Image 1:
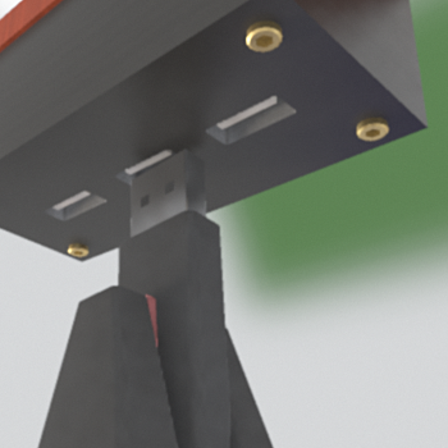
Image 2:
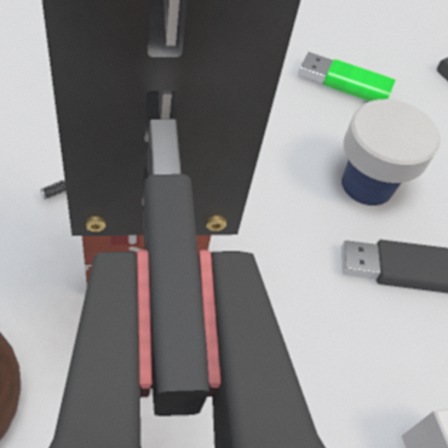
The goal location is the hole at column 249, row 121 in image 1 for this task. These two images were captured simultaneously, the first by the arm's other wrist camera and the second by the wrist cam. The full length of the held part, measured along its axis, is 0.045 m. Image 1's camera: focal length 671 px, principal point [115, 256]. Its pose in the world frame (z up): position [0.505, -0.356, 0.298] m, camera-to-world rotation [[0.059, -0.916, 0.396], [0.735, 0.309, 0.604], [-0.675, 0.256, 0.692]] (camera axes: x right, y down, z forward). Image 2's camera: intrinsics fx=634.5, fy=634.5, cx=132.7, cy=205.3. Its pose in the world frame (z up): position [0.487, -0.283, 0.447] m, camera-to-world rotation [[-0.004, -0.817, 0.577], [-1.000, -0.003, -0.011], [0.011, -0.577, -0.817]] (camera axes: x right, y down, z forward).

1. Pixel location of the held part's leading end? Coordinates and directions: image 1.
[166, 170]
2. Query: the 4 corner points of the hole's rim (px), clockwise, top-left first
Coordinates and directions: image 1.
[204, 130], [275, 94], [297, 111], [226, 145]
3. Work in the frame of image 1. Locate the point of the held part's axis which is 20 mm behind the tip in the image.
[168, 282]
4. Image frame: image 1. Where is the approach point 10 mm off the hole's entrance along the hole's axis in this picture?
[250, 181]
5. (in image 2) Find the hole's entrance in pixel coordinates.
[156, 187]
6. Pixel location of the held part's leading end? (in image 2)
[161, 139]
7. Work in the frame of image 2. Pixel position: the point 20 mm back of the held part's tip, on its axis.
[168, 241]
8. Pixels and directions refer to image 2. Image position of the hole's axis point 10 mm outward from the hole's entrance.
[157, 229]
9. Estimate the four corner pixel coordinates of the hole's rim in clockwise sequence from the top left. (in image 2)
[143, 167], [171, 167], [167, 205], [142, 205]
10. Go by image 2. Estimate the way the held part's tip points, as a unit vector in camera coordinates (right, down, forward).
[-0.04, -0.86, 0.50]
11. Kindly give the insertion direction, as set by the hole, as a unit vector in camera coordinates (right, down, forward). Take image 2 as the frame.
[-0.01, -0.82, 0.58]
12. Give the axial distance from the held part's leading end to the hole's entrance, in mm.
1.7
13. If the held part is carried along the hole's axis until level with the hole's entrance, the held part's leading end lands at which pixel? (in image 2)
[160, 132]
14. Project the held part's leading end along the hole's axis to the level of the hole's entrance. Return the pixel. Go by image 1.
[167, 160]
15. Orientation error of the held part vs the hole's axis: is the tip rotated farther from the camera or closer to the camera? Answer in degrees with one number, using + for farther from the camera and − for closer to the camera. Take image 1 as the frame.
4
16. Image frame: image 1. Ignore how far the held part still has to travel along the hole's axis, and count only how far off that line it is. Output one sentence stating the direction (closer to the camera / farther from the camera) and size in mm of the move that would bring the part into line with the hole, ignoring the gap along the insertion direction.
Move it 10.4 mm closer to the camera.
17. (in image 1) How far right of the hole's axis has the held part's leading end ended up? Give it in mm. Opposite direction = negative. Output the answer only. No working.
-12.4
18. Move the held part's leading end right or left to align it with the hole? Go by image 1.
right
